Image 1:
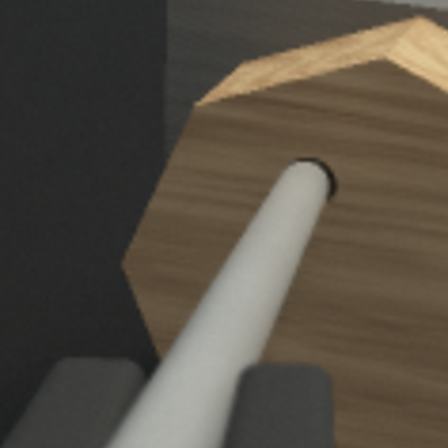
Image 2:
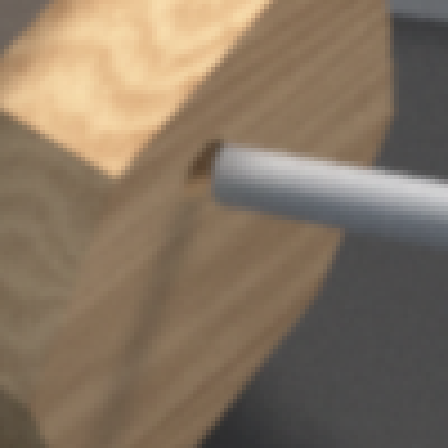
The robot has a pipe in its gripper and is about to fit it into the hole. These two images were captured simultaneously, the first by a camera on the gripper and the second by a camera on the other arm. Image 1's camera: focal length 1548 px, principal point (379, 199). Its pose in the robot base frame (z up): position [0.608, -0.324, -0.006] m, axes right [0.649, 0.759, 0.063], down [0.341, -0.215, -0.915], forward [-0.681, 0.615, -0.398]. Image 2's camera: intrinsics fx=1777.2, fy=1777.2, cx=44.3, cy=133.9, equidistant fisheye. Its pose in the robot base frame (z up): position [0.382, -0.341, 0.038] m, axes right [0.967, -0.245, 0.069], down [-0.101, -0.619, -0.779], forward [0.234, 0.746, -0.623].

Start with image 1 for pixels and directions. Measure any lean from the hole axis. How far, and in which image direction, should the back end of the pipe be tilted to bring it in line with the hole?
12° to the left
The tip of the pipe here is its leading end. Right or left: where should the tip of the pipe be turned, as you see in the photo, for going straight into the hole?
right
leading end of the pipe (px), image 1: (304, 185)
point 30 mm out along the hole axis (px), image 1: (240, 268)
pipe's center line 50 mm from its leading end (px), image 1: (266, 257)
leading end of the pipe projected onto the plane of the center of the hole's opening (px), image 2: (205, 164)
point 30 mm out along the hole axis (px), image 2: (417, 294)
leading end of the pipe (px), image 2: (224, 175)
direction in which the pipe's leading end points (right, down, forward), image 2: [-0.86, -0.16, 0.48]
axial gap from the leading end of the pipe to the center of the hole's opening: 2.8 mm
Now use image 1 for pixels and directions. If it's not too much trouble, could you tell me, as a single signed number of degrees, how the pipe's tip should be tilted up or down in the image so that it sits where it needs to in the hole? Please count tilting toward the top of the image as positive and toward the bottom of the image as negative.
+13°
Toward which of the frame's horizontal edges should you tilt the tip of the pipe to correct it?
Toward the top edge
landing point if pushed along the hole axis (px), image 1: (309, 178)
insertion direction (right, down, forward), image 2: [-0.75, -0.45, 0.48]
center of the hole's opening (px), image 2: (204, 169)
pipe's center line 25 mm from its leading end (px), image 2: (427, 213)
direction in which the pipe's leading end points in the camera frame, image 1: [0.03, -0.17, 0.98]
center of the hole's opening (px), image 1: (309, 183)
